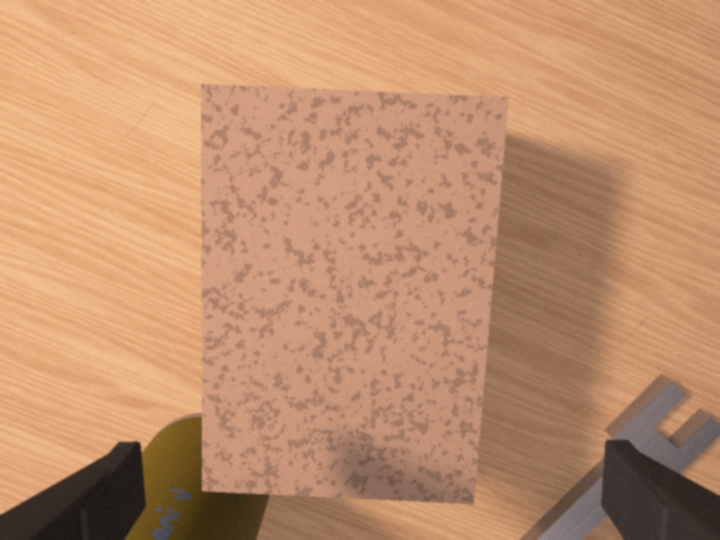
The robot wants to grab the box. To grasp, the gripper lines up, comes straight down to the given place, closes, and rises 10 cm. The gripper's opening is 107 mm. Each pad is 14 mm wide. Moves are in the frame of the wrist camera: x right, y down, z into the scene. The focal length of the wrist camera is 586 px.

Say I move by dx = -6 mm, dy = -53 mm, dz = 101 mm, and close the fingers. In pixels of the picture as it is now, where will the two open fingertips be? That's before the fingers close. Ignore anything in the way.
(221, 256) and (484, 254)

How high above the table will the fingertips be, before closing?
38 mm

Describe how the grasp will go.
It's held firmly, and lifts cleanly.

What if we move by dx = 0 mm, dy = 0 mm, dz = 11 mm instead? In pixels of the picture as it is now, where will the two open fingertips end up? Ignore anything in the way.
(160, 459) and (584, 457)

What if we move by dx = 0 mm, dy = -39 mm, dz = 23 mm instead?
(175, 302) and (567, 299)

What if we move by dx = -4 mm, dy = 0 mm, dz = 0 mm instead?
(126, 474) and (584, 472)
